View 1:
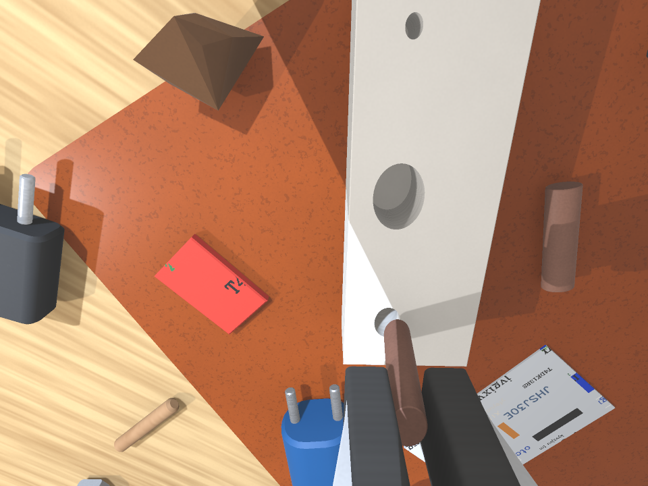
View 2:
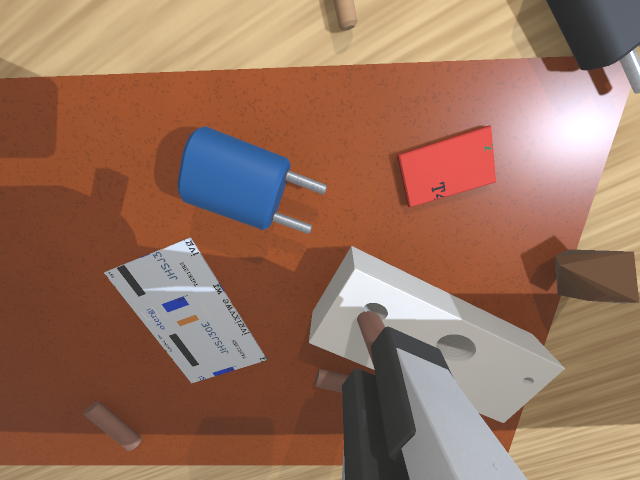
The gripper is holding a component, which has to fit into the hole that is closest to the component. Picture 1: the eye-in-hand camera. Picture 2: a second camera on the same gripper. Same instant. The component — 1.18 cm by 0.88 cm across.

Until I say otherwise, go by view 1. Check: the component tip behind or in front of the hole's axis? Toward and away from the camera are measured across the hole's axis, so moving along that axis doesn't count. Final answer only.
behind

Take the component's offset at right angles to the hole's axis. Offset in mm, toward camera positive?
-2.8 mm

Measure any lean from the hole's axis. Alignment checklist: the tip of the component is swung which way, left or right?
right

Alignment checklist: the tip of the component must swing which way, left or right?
left

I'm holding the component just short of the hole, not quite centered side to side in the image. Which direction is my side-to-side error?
Rightward.

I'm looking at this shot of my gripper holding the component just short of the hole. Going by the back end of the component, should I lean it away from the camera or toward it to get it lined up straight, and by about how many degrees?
Away from the camera, 7°

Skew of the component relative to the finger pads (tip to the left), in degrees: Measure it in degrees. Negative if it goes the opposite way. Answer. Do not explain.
-6
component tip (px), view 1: [396, 334]
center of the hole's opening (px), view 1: [387, 322]
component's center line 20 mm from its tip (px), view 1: [401, 371]
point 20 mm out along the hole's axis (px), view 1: [396, 362]
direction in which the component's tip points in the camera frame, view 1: [0.12, -0.30, 0.95]
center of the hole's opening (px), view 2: [375, 311]
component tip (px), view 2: [369, 319]
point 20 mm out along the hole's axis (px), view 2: [382, 342]
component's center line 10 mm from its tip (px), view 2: [375, 333]
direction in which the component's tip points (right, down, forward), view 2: [-0.12, -0.34, 0.93]
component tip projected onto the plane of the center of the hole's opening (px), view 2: [368, 314]
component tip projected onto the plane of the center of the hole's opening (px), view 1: [395, 327]

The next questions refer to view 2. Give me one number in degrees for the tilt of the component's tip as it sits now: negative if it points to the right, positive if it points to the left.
+8°

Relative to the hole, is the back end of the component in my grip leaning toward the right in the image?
Yes
